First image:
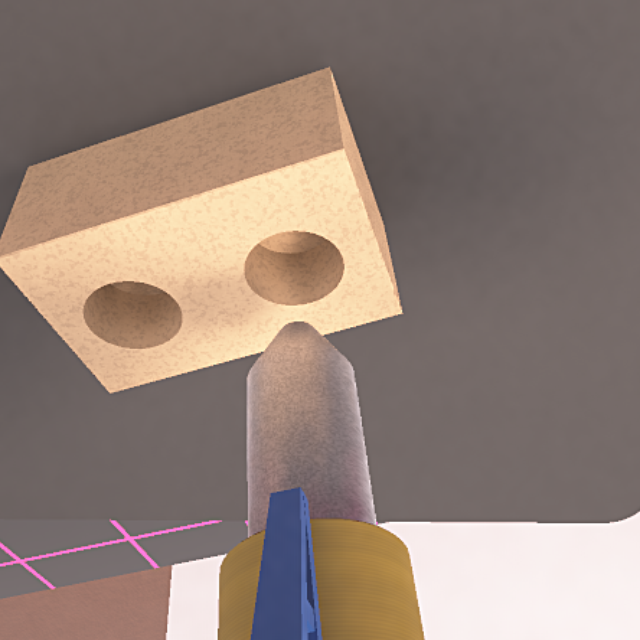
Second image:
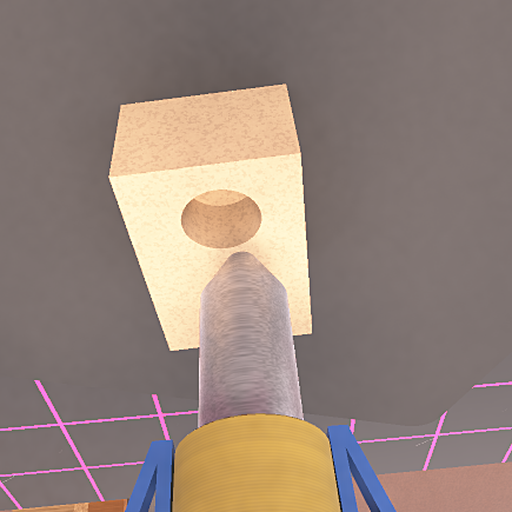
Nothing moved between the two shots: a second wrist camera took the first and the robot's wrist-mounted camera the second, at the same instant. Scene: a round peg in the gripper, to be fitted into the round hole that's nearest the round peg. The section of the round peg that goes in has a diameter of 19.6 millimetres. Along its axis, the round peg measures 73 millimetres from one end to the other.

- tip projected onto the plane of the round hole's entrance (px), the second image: (238, 222)
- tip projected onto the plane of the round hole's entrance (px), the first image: (294, 285)
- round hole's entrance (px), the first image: (294, 269)
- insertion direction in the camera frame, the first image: [-0.08, -0.68, 0.72]
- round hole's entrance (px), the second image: (221, 220)
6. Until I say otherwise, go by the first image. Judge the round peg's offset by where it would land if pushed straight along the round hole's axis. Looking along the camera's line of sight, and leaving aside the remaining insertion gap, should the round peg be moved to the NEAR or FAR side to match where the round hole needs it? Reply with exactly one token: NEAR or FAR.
NEAR
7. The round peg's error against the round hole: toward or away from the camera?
Away
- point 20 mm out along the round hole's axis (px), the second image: (224, 280)
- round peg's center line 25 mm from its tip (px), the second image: (246, 349)
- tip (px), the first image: (297, 334)
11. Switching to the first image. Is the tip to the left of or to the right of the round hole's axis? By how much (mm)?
0.2 mm left
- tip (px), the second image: (241, 262)
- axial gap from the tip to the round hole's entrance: 13.8 mm
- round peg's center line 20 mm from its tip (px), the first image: (303, 417)
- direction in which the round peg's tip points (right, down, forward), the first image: [-0.09, -0.67, 0.73]
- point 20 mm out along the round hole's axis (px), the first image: (299, 342)
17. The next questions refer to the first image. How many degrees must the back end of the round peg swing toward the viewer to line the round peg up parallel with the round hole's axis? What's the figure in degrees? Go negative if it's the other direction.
-0.9
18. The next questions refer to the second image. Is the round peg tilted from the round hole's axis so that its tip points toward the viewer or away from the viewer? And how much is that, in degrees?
0.7° away
